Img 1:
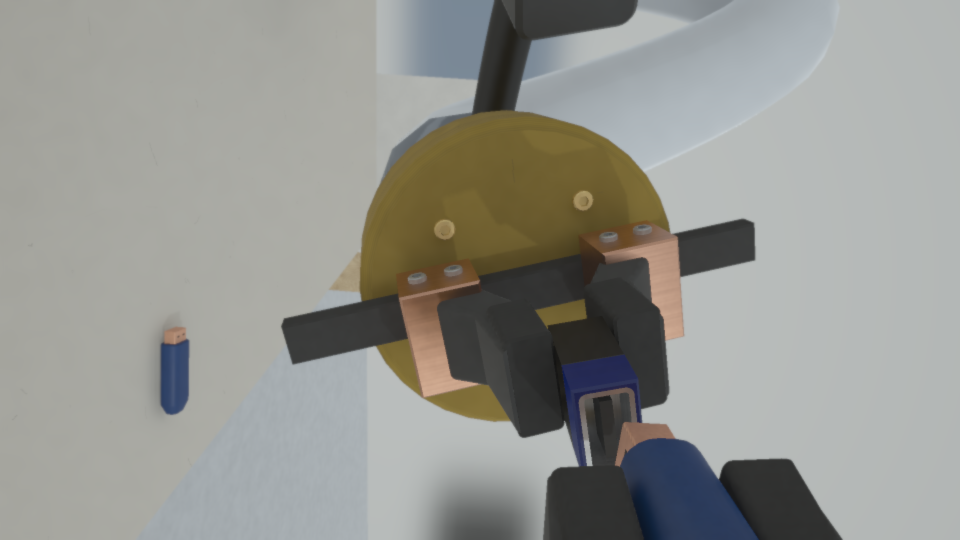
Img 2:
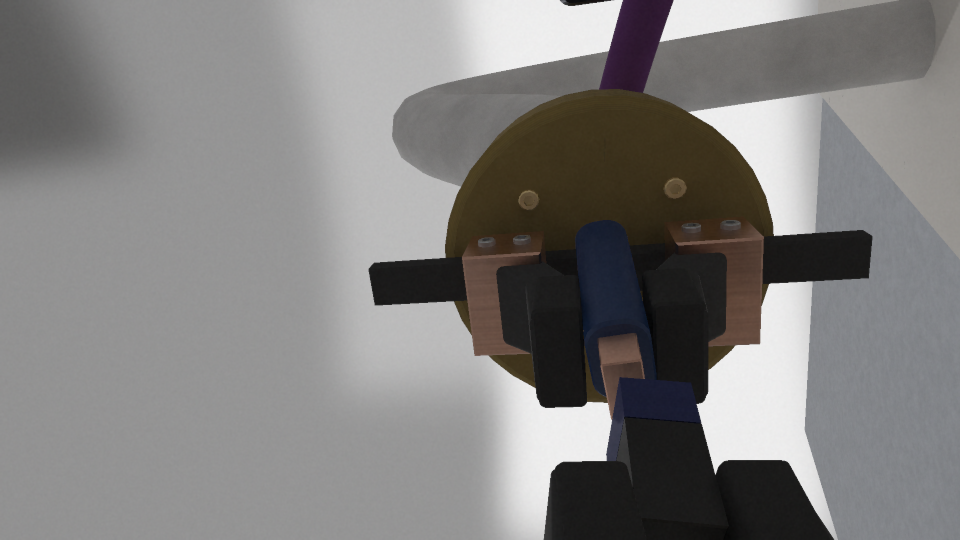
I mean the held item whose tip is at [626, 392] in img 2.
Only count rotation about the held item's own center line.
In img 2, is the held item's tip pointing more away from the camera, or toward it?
toward
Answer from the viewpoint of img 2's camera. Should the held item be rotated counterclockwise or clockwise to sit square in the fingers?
clockwise
